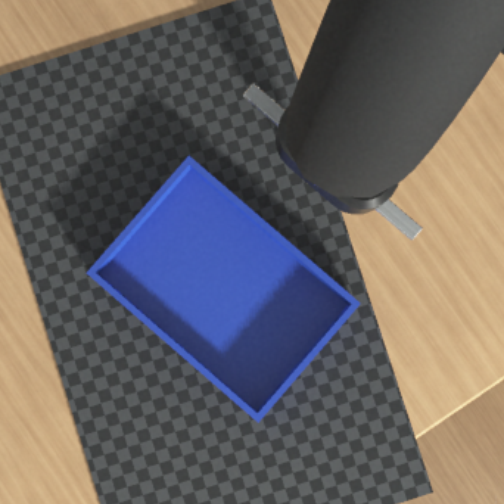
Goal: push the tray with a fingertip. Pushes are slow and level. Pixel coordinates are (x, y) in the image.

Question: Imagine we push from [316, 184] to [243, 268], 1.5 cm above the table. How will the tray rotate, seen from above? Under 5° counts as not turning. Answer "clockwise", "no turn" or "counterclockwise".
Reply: no turn
